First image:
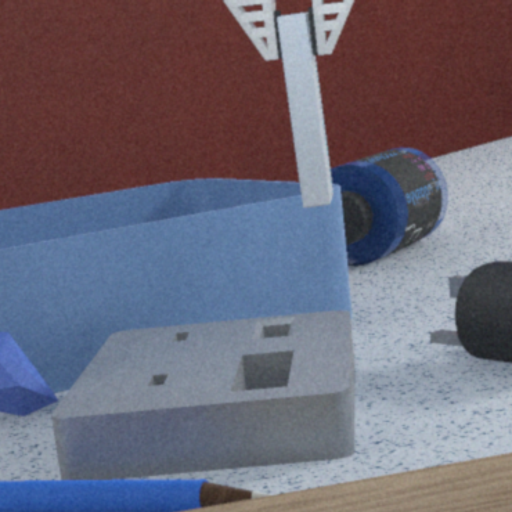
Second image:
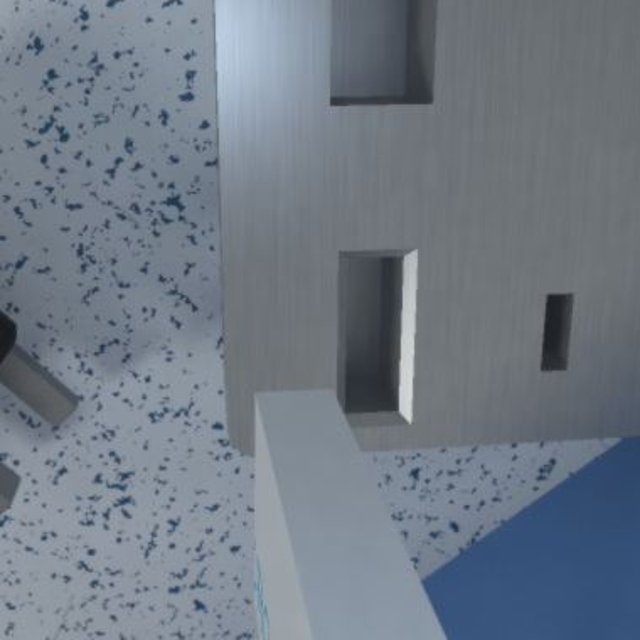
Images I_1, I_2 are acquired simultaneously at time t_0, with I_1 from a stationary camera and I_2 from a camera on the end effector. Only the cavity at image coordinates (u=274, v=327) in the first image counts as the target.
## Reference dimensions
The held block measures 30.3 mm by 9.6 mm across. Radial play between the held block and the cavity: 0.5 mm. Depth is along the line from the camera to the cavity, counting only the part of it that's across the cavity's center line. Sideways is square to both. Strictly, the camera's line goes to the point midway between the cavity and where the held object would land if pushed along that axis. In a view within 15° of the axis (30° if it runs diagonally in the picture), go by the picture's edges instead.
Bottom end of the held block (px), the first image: [318, 201]
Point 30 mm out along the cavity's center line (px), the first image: [265, 246]
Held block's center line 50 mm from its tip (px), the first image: [299, 58]
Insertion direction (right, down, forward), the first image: [0.10, 0.95, 0.30]
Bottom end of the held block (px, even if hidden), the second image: [291, 497]
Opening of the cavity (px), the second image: [376, 341]
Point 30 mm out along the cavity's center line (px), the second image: [421, 419]
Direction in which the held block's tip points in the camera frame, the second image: [-0.12, -0.25, 0.96]
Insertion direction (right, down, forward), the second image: [-0.09, -0.25, 0.96]
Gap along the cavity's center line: 44.2 mm
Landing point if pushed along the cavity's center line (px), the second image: [263, 357]
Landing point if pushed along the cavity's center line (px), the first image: [330, 321]
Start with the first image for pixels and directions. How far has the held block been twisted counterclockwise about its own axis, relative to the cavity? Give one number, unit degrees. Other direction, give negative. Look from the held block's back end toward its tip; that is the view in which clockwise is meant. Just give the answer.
-1
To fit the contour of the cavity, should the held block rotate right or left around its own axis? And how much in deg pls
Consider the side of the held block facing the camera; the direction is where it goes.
Right, 1°
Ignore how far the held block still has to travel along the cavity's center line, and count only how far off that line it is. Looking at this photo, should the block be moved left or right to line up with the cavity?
It should be moved left.
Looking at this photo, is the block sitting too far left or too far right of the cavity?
It's sitting too far right.
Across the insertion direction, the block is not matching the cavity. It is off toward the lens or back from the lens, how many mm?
Back from the lens, 1.2 mm.
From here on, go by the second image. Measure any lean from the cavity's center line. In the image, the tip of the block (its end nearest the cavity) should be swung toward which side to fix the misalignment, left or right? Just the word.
right
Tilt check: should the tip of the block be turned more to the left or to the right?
right
